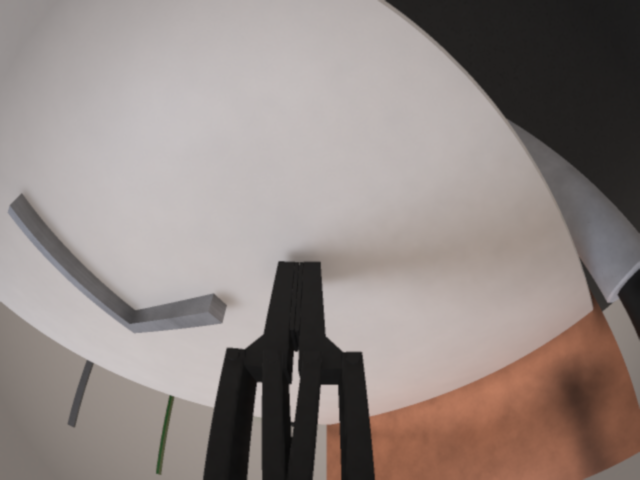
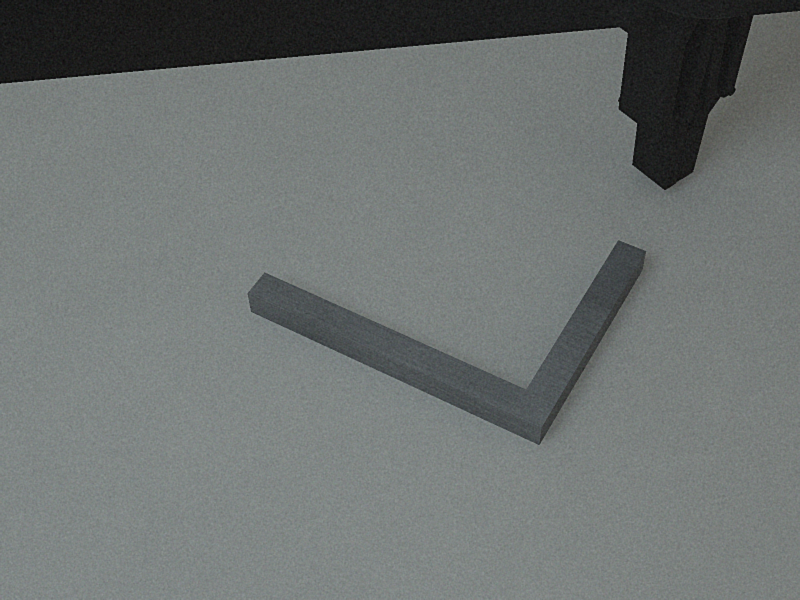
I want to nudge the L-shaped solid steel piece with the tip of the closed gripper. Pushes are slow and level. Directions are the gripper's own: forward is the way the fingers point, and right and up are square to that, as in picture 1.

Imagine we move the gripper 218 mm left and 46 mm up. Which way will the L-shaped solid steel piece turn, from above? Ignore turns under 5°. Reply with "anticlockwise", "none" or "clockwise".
anticlockwise

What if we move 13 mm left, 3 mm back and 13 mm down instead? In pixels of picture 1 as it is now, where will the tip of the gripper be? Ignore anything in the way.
(278, 294)
